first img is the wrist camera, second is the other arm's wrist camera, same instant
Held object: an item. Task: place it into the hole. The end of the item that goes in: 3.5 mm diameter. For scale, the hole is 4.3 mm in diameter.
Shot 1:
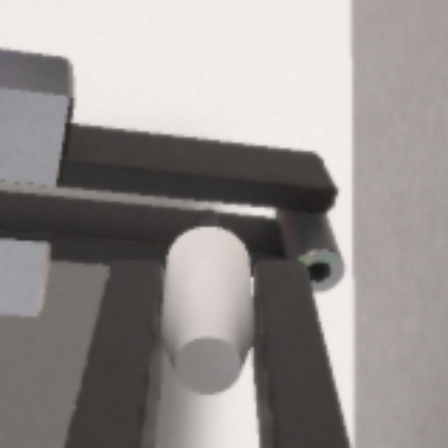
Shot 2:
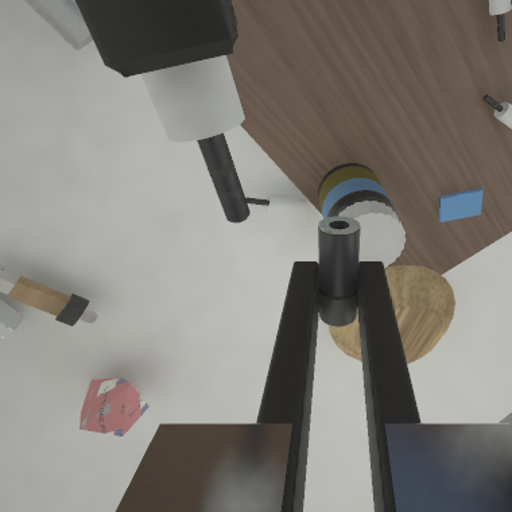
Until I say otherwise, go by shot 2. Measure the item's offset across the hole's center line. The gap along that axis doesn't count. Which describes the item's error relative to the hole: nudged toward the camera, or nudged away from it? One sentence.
It's nudged toward the camera.
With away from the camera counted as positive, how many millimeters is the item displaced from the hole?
-20.7 mm
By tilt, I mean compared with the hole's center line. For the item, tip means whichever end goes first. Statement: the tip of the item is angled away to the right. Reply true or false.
true
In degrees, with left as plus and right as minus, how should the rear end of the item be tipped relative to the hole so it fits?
-11°
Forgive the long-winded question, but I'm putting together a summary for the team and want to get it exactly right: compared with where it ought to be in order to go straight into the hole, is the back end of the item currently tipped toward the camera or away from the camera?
Toward
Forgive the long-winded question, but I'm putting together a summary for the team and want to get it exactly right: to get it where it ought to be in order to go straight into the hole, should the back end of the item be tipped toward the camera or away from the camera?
Away
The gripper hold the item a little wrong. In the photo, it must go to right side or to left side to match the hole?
Right side
